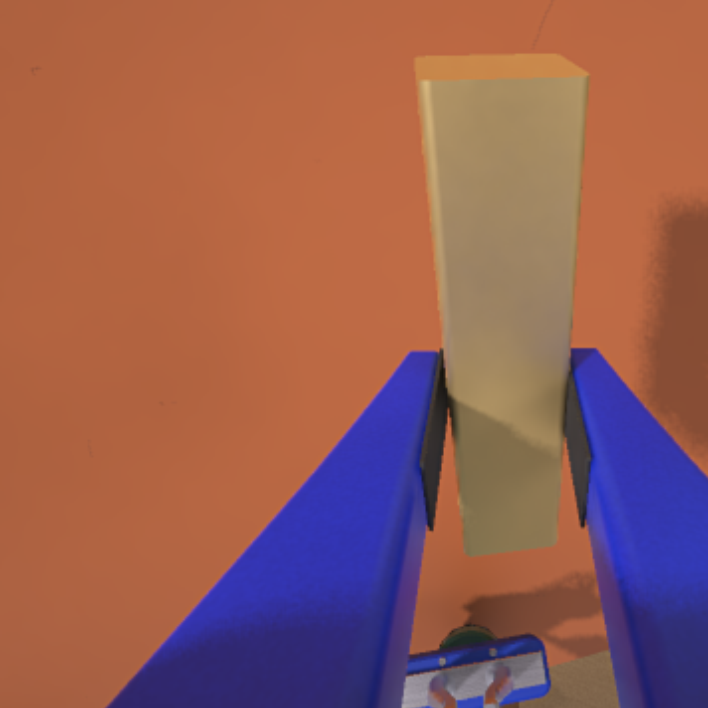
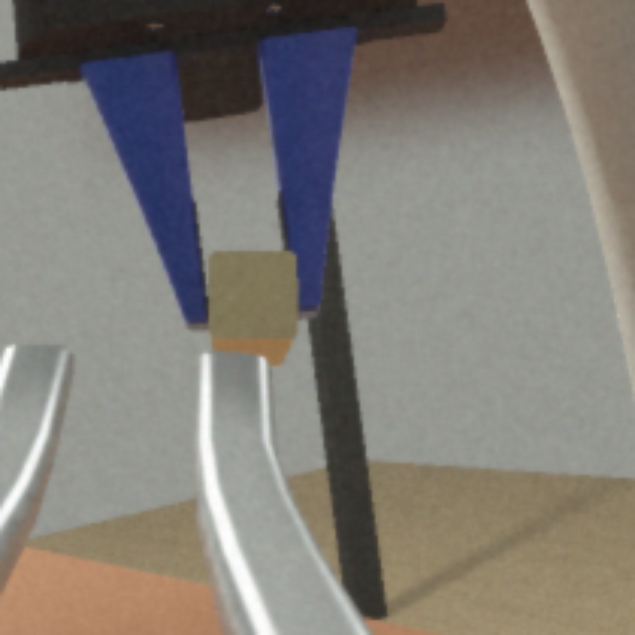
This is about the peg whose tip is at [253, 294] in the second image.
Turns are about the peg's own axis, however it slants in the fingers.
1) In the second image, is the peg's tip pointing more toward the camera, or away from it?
Toward

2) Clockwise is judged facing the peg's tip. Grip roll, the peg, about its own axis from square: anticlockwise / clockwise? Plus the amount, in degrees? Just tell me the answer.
Clockwise, 7°

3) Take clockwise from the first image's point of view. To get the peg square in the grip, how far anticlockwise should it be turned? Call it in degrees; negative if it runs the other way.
-7

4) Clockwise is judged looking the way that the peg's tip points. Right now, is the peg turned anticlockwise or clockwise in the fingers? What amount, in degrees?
Anticlockwise, 7°
